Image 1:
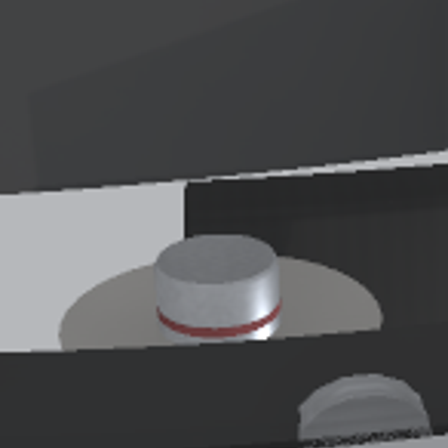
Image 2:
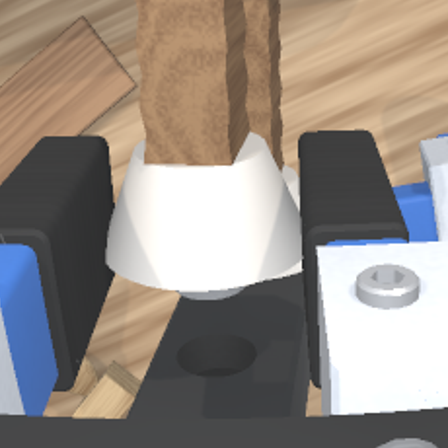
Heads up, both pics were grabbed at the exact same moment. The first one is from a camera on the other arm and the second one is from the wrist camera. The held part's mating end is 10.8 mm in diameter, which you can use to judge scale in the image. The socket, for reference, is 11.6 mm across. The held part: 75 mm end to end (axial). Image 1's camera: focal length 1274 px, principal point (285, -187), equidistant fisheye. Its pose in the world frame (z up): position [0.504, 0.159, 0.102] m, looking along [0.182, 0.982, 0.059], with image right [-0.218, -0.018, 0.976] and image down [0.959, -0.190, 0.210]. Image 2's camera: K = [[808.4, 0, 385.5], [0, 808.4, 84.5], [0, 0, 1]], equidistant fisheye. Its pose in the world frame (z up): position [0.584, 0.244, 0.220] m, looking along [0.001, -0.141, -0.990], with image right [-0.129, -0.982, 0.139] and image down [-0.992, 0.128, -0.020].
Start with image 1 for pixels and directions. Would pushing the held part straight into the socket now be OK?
Yes. It's lined up and straight, so slide it straight in.
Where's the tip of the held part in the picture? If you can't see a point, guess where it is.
(215, 258)
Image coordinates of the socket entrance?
(209, 130)
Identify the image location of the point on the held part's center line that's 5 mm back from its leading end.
(218, 308)
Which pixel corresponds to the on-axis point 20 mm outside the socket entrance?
(224, 340)
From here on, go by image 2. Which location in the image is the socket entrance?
(216, 354)
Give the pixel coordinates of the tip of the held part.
(210, 282)
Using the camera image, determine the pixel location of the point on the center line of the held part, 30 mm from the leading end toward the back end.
(195, 68)
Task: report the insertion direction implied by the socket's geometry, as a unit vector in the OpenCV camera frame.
[-0.01, 0.97, 0.24]
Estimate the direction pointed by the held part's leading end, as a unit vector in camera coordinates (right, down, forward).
[-0.01, 0.97, 0.24]
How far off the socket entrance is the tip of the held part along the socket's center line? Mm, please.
11.8 mm
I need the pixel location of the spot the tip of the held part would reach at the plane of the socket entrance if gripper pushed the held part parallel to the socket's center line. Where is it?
(216, 353)
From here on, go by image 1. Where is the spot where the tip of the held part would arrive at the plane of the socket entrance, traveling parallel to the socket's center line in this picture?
(206, 130)
